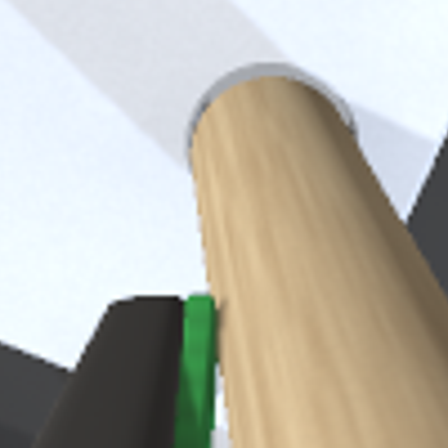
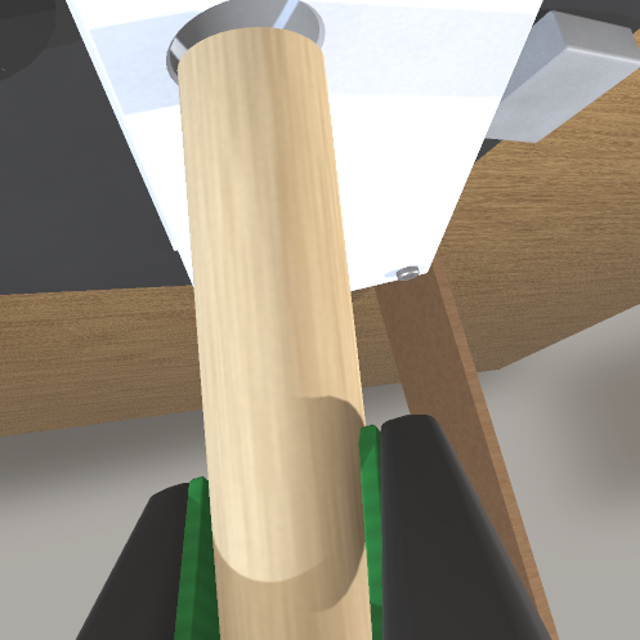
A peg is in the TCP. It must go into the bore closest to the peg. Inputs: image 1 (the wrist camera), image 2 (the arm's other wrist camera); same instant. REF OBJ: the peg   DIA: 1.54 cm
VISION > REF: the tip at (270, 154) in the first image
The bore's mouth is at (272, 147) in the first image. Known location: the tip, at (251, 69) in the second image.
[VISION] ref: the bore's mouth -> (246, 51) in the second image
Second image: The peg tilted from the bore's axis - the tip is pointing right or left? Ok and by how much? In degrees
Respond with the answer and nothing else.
Right, 8.6°
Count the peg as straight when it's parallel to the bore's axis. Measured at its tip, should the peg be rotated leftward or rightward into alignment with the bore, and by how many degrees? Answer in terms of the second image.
Leftward, 8.6°
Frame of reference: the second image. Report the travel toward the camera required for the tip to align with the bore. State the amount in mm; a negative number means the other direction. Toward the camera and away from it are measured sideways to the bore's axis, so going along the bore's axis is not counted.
0
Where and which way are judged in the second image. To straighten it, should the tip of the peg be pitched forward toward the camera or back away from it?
The tip should be pitched back away from the camera.
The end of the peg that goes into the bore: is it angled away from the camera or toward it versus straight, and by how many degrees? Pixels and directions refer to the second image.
Toward the camera, 3.0°
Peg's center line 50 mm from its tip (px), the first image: (358, 407)
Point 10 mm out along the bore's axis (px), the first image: (266, 179)
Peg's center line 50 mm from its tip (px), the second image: (297, 561)
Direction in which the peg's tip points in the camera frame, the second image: [-0.09, -0.98, 0.19]
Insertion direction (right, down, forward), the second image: [-0.24, -0.94, 0.25]
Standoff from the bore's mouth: 2 mm
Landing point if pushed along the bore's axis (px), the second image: (246, 51)
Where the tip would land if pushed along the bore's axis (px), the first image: (272, 147)
